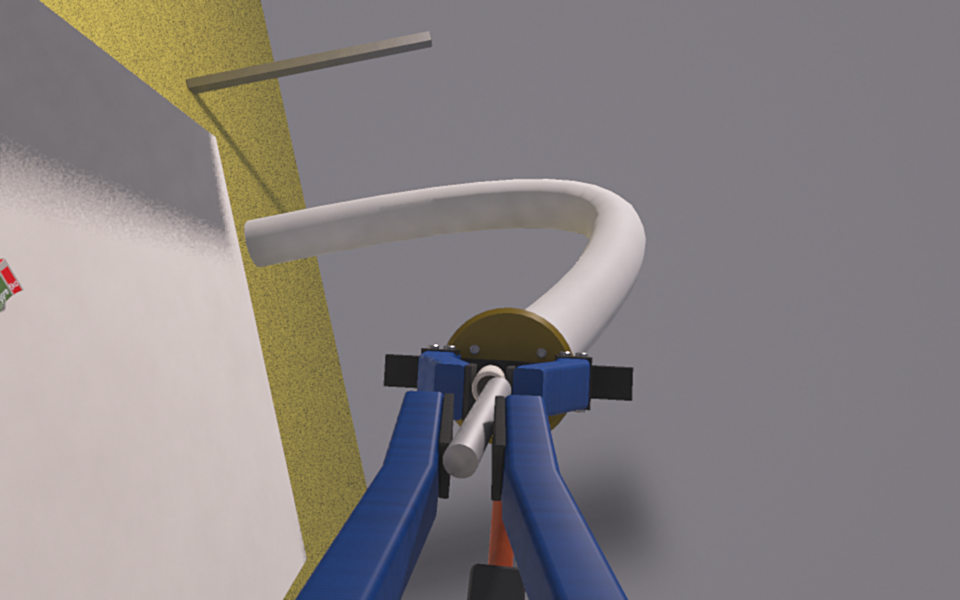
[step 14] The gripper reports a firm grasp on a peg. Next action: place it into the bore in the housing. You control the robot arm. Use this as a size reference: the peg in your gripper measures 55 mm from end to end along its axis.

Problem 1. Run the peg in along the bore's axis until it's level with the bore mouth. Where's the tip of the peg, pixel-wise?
[498, 389]

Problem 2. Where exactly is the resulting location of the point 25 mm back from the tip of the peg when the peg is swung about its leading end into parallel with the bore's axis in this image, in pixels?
[498, 396]

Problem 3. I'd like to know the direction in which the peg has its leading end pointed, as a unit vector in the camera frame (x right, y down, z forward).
[0.17, -0.14, 0.98]

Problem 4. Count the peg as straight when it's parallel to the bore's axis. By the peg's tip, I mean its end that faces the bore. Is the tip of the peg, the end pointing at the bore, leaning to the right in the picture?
Yes

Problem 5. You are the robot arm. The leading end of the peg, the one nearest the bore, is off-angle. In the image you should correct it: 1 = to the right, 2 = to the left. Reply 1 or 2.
2

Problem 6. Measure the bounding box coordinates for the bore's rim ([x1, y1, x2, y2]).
[476, 375, 502, 401]

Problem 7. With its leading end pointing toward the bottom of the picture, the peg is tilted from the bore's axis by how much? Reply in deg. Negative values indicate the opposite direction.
-12

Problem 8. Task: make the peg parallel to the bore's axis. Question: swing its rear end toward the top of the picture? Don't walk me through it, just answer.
yes

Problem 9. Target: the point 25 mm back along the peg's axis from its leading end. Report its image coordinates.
[484, 416]

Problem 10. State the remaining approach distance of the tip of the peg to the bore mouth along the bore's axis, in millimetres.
Can't tell exactly when looking along the axis: probably 0 to 17 mm. A look from the side would help.
